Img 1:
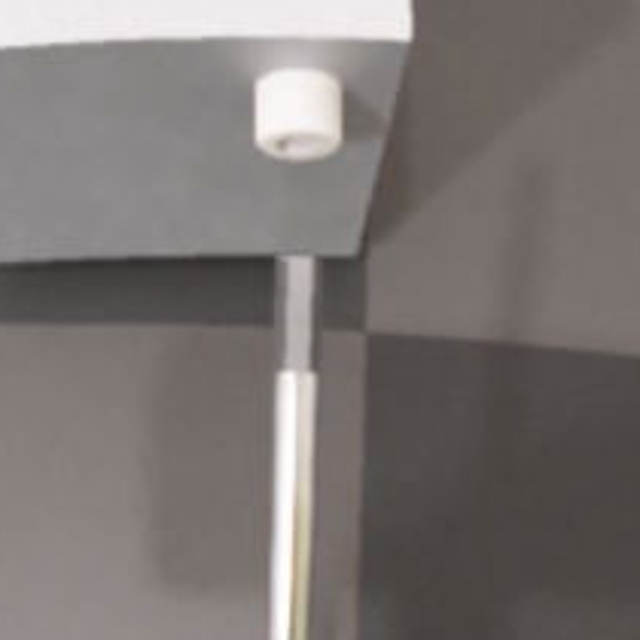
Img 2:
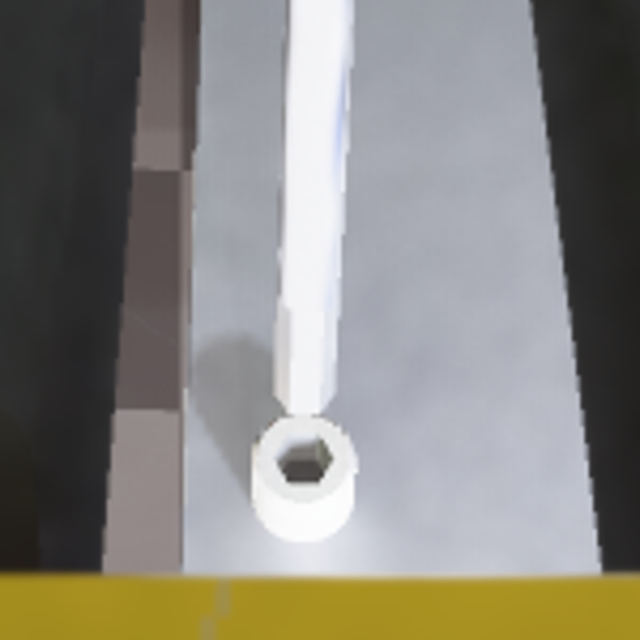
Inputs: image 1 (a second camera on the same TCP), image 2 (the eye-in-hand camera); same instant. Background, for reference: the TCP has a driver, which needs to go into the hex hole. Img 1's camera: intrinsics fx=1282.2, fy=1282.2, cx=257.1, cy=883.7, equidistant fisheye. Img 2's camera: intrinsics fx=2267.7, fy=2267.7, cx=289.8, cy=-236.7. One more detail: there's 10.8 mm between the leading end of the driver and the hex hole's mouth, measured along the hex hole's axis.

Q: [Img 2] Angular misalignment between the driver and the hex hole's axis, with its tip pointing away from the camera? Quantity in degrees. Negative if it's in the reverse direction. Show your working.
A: If it were straight, the driver would be seen about 26° from end-on
It's seen about 41° from end-on
Its tail end leans 41 - 26 = 15° away from the camera, so its tip points toward the camera
Final answer: -15
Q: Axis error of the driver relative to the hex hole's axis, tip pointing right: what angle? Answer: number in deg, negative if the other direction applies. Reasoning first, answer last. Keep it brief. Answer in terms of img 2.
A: Tip at [304, 396]
30 mm back along its center line: [317, 53]
If it were straight, that would be at [306, 159]
The difference has a component of 10.3 px right
At about 17.22 px/mm, that's 10.3 / 17.22 = 0.6 mm
Its tail end leans asin(0.6 / 30) = 1° that way, so its tip points left
Final answer: -1
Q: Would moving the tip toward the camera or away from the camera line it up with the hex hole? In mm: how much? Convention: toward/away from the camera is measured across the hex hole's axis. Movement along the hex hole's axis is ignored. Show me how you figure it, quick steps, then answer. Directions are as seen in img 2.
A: Img 2: tip at [304, 396], hex hole at [303, 458]
Img 1: tip at [299, 257], hex hole at [298, 145]
Let g be the gap along the axis, d the offset away from img 2's camera, and s the offset to the right in img 2
s ≈ 0.0 mm
In img 2 it looks 4.0 mm out along the axis: 0.41 g + 0.91 d = 4.0
In img 1 it looks 9.7 mm out along the axis: 0.92 g + 0.4 d - 0.02 s = 9.7
Solving: g = 10.7 mm, d = -0.4 mm
Final answer: Away, 0.4 mm
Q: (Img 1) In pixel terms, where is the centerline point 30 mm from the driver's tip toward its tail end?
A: [289, 598]
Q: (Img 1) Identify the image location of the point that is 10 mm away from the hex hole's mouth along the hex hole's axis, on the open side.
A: [299, 250]
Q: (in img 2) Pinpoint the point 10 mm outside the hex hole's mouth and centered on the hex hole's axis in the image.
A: [304, 394]
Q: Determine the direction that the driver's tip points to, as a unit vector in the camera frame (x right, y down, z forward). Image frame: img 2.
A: [-0.02, 0.83, 0.55]
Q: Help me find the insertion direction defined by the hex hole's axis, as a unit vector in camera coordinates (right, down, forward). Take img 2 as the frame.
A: [0.00, 0.66, 0.75]
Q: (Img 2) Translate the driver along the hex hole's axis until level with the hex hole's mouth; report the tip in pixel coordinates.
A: [303, 464]
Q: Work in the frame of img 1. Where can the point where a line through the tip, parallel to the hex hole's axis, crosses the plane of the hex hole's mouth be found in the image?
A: [299, 143]
